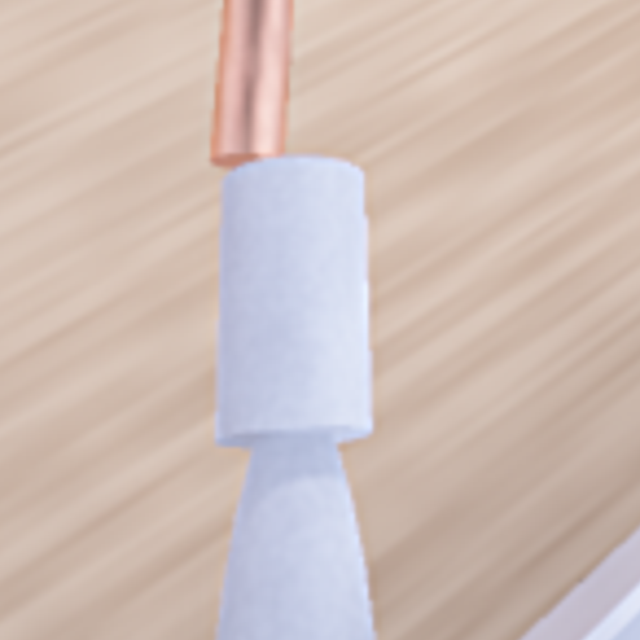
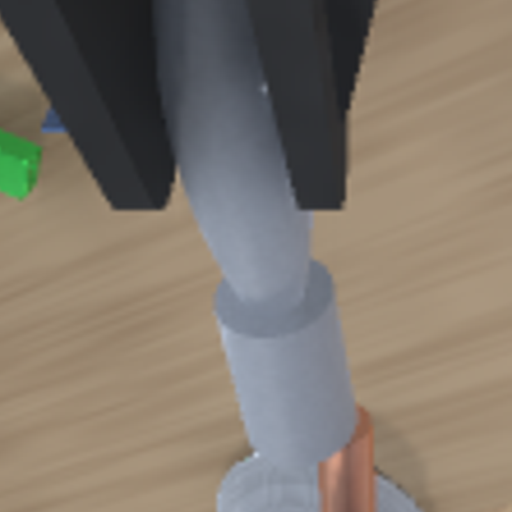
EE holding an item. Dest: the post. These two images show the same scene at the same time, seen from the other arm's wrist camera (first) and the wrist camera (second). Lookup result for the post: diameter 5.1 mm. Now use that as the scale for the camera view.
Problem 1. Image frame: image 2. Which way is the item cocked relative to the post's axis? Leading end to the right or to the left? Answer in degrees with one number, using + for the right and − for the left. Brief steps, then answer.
Leading end at (302, 424)
30 mm back along its center line: (244, 158)
If it were straight, that would be at (276, 138)
The difference has a component of 33.2 px to the left
At about 14.01 px/mm, that's 33.2 / 14.01 = 2.4 mm
Its rear end leans asin(2.4 / 30) = 5° that way, so its leading end points to the right
Answer: 5
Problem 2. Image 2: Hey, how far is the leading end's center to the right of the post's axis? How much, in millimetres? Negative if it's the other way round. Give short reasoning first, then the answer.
Leading end at (302, 424), post at (343, 423)
Gap along the axis ≈ 1.2 mm
Pushed straight on, it lands at (303, 434)
Its miss has a component of 40.2 px to the left
Scale that way ≈ 11.65 px/mm
Offset = 40.2 / 11.65 = 3.5 mm
Answer: -3.5
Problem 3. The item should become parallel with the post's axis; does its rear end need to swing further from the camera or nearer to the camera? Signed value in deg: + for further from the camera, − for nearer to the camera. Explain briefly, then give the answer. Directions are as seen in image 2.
If it were straight, the item would be seen about 44° from end-on
It's seen about 40° from end-on
Its rear end leans 44 - 40 = 4° nearer to the camera, so its leading end points further from the camera
Answer: 4
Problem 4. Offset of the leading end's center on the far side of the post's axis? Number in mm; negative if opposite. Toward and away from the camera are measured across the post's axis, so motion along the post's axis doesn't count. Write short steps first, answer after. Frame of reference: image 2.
Image 2: leading end at (302, 424), post at (343, 423)
Image 1: leading end at (292, 176), post at (246, 162)
Let g be the gap along the axis, d the offset away from image 2's camera, and s the offset to the right in image 2
s ≈ -3.4 mm
In image 2 it looks 0.2 mm out along the axis: 0.69 g + 0.72 d + 0.01 s = 0.2
In image 1 it looks 0.8 mm out along the axis: 0.98 g + 0.21 d + 0.06 s = 0.8
Solving: g = 1.2 mm, d = -0.8 mm
Answer: -0.8
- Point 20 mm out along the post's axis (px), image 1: (222, 488)
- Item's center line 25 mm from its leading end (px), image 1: (295, 606)
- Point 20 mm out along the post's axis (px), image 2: (331, 246)
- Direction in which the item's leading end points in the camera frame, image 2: [0.05, 0.77, 0.64]
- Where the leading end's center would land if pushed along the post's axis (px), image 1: (294, 158)
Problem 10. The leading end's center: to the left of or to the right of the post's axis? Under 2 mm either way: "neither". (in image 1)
Right
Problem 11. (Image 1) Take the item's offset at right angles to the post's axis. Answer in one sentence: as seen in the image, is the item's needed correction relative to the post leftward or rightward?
Its needed correction is leftward.
